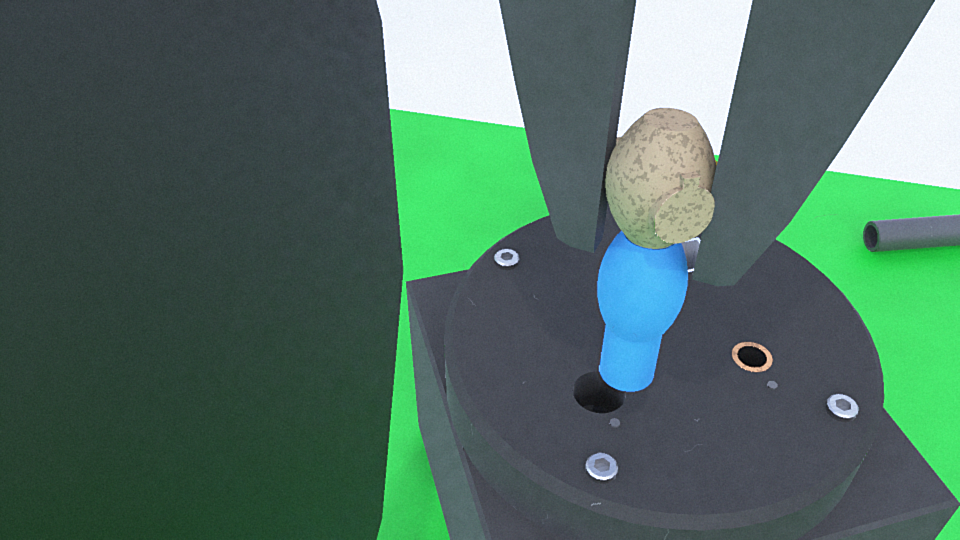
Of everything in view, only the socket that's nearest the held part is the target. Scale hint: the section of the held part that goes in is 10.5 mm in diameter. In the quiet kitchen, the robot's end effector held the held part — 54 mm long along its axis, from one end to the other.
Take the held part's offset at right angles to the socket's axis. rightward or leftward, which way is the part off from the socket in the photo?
rightward

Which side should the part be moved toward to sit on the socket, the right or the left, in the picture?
left

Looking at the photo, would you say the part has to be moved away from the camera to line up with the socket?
Yes

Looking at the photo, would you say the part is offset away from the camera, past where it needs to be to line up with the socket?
No

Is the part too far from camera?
No

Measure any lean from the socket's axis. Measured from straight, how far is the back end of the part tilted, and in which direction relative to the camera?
7°, away from the camera
